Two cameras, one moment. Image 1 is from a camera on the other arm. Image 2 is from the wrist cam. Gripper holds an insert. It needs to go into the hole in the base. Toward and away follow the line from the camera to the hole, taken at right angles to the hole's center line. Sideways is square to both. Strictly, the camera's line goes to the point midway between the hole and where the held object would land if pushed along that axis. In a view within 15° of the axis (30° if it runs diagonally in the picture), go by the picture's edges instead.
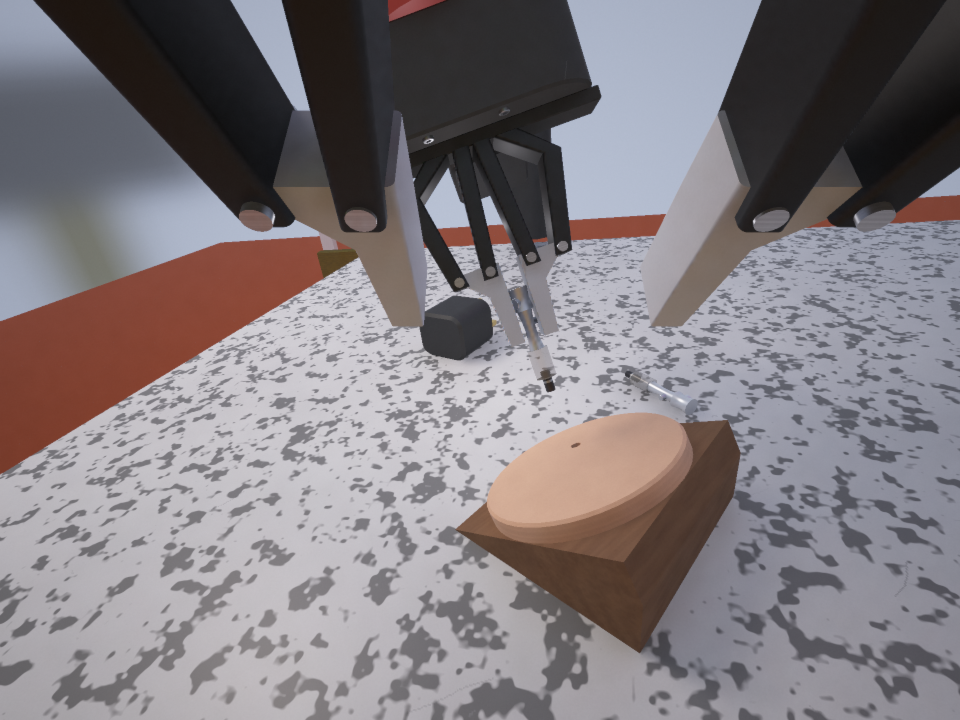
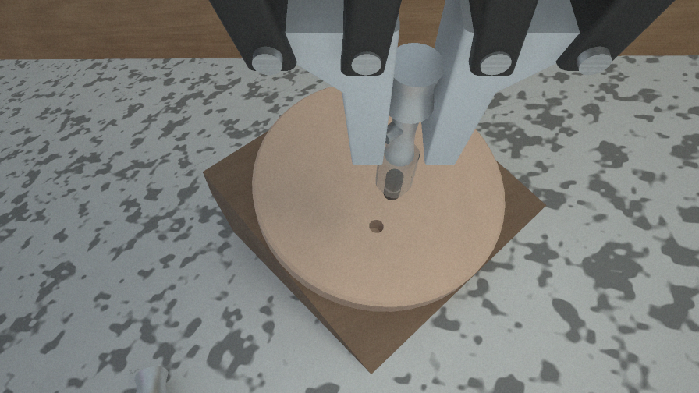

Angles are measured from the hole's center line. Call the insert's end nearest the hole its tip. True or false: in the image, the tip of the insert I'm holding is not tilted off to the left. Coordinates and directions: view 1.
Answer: False
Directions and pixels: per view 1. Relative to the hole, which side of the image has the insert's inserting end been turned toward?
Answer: Left
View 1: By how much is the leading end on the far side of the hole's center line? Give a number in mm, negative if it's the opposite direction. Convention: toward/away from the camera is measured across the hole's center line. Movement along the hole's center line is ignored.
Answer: +2.4
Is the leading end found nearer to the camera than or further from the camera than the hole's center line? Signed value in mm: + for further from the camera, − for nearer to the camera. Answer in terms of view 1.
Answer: +2.4
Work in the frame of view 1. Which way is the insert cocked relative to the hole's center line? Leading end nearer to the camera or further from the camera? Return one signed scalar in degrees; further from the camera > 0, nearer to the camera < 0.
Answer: -1
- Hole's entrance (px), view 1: (575, 445)
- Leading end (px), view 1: (551, 390)
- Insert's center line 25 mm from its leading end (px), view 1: (535, 343)
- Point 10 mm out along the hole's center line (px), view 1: (567, 427)
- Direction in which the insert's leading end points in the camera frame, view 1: [0.33, 0.94, 0.12]
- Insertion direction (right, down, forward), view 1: [0.41, 0.90, 0.13]
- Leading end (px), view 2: (391, 193)
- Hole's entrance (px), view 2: (376, 226)
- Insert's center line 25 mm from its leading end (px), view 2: (400, 147)
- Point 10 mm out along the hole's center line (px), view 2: (380, 214)
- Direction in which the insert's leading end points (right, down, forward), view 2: [0.00, 0.44, 0.90]
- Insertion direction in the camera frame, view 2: [-0.09, 0.45, 0.89]
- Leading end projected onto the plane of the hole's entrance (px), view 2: (376, 232)
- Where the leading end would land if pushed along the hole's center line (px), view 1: (574, 443)
